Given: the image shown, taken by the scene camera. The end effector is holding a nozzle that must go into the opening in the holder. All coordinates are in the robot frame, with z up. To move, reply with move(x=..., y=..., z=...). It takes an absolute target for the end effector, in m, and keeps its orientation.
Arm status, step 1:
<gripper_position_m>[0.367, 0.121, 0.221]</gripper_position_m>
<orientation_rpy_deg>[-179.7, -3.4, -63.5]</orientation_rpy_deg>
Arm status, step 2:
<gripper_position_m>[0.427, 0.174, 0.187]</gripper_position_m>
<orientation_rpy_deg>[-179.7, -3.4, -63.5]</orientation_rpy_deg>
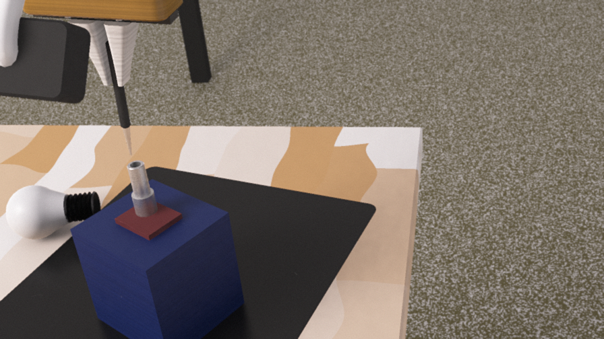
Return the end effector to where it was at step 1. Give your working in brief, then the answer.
Now at [0.427, 0.174, 0.187]
Move by [-0.060, -0.053, 0.034]
x: 0.427 - 0.060 = 0.367
y: 0.174 - 0.053 = 0.121
z: 0.187 + 0.034 = 0.221
Final answer: move(x=0.367, y=0.121, z=0.221)

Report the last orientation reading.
[-179.7, -3.4, -63.5]
